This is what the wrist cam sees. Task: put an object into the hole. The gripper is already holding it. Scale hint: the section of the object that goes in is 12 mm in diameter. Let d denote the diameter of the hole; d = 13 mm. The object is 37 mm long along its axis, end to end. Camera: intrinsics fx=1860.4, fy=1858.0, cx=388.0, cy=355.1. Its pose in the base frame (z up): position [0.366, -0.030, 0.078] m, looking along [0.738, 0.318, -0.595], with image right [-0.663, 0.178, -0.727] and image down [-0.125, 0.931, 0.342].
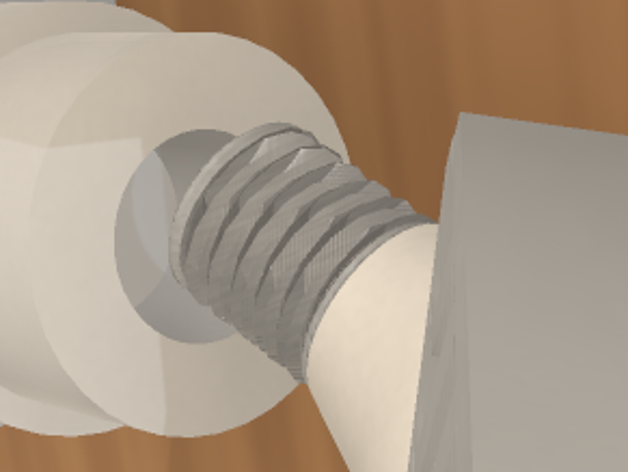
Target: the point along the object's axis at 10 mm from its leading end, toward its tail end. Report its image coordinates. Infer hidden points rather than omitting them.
(359, 297)
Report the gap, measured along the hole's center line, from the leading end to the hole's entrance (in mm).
3.9 mm
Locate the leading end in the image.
(239, 206)
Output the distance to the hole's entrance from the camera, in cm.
11.3 cm
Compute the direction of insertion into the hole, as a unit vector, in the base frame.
[1.00, 0.00, 0.00]
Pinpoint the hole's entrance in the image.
(204, 237)
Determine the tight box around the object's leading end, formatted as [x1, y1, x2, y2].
[164, 119, 310, 289]
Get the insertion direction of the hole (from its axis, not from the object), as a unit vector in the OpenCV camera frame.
[-0.66, -0.13, 0.74]
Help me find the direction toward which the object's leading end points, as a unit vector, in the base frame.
[0.87, -0.49, 0.06]
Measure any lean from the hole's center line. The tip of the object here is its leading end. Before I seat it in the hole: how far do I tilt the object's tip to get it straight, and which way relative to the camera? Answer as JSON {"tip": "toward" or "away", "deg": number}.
{"tip": "away", "deg": 16}
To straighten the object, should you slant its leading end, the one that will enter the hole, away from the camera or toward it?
away
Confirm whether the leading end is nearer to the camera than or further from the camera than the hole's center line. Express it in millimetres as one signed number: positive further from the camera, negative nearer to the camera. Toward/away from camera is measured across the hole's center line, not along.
-0.6
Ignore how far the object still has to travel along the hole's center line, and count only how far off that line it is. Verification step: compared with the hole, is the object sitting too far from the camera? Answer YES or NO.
NO
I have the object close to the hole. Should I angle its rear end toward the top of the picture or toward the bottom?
Top
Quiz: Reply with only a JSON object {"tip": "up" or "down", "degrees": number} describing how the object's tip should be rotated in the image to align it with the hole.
{"tip": "down", "degrees": 25}
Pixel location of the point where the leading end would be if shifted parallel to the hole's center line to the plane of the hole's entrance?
(200, 201)
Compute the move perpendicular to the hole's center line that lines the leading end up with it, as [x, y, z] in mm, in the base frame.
[0.0, 2.2, 0.2]
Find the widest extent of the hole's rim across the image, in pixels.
215 px
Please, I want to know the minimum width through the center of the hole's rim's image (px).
174 px
